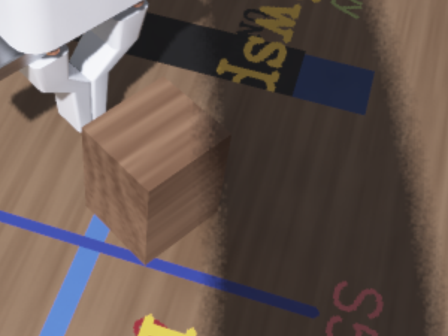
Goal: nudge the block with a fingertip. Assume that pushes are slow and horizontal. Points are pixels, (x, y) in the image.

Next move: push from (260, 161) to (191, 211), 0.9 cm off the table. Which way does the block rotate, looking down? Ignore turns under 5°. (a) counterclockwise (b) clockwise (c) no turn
b
